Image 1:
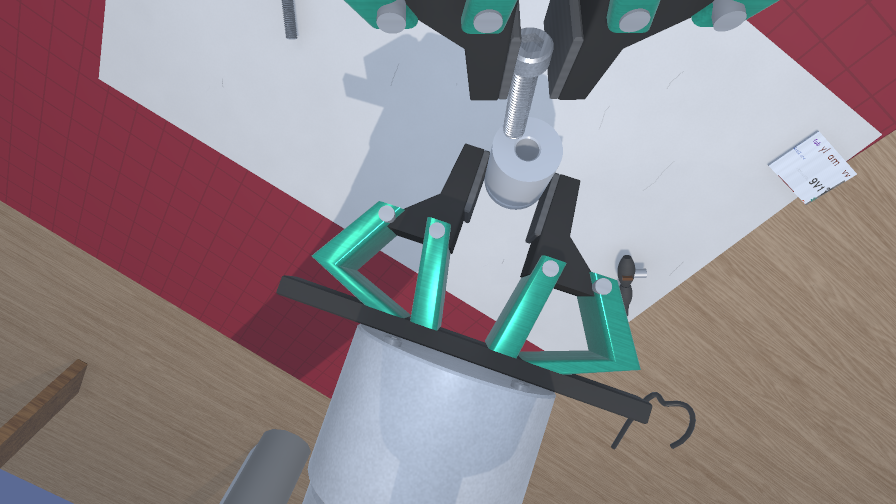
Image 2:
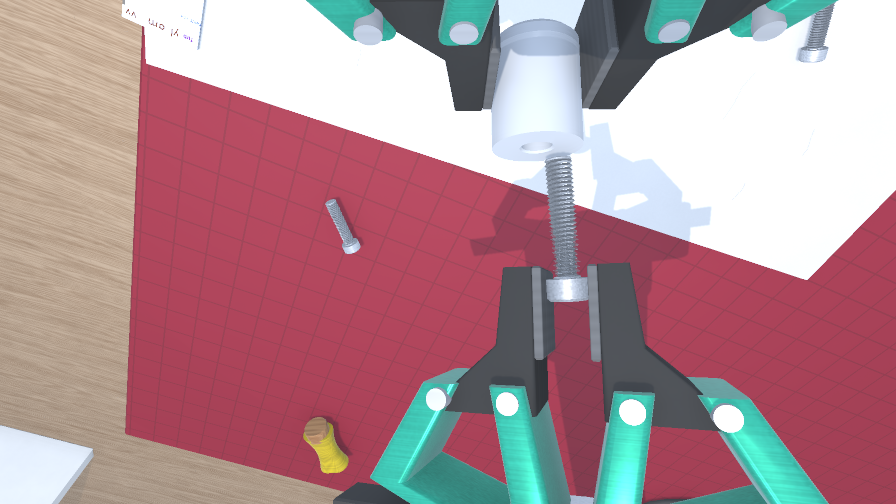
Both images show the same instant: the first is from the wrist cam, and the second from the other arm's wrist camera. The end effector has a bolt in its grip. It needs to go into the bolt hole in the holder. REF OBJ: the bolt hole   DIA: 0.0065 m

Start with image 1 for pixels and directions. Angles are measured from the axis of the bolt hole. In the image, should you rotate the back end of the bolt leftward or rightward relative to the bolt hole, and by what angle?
Rightward, 3.6°

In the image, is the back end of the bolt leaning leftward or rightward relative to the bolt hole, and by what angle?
Leftward, 3.6°

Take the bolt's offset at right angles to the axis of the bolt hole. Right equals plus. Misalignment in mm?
-5.2 mm

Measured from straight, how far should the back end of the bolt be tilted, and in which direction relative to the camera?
4.4°, toward the camera

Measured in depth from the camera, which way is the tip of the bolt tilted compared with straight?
Toward the camera

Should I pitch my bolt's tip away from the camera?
Yes.

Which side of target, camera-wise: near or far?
Far.

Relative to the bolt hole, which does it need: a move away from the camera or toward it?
toward

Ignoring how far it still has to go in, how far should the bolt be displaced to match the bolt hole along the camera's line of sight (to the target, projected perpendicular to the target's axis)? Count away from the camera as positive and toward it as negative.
-3.0 mm
